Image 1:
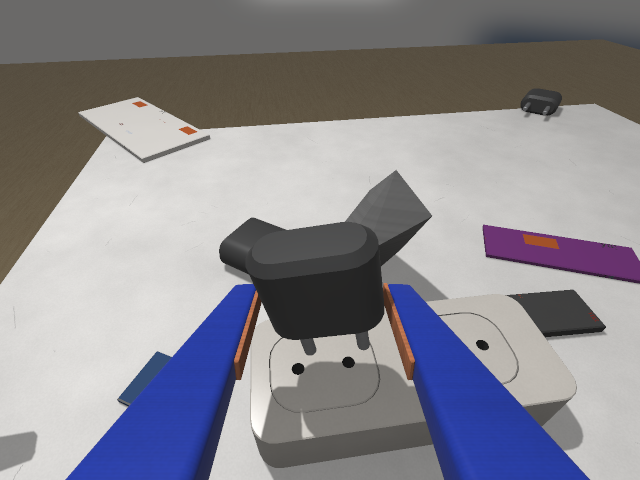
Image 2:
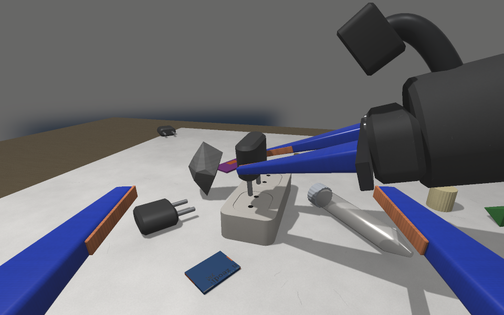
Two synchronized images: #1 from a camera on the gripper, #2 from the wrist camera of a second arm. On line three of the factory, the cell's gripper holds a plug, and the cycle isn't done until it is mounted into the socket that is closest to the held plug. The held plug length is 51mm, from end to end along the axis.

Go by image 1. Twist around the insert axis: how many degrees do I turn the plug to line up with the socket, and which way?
8°, counterclockwise
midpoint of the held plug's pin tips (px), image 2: (254, 189)
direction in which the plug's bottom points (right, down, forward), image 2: [0.07, 0.88, 0.47]
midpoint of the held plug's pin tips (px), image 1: (337, 348)
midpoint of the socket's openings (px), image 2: (253, 201)
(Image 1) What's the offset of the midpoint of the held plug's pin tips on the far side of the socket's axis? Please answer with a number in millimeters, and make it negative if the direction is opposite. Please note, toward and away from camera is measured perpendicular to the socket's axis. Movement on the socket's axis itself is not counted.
1
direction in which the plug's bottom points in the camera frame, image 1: [0.18, 0.74, 0.65]
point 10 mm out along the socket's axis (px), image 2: (253, 191)
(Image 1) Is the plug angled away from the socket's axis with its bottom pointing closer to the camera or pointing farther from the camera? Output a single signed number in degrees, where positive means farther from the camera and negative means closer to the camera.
1
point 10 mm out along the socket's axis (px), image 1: (323, 350)
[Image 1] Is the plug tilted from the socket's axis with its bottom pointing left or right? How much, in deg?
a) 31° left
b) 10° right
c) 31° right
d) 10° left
b
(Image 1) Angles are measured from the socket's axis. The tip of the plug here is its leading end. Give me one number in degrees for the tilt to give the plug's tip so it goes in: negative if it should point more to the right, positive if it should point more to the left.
+10°
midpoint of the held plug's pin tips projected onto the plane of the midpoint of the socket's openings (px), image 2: (254, 198)
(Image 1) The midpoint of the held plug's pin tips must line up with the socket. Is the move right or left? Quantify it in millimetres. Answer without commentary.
5 mm left
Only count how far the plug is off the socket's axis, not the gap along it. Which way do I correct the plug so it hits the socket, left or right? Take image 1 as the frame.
left
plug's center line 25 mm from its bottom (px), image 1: (325, 304)
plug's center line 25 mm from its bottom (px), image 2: (252, 165)
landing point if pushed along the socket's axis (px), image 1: (336, 363)
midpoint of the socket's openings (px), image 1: (323, 365)
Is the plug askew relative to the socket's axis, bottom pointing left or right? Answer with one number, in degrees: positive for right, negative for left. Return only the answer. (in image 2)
4
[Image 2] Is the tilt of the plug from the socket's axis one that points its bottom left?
no
